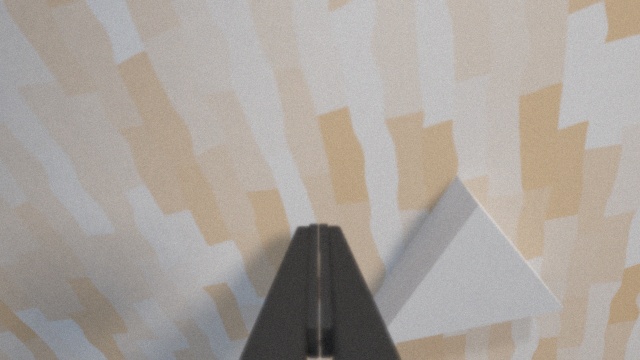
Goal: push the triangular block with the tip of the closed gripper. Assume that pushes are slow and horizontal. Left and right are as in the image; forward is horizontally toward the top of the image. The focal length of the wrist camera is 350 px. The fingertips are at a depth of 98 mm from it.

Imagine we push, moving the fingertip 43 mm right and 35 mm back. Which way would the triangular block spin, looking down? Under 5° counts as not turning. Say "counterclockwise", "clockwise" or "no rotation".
counterclockwise
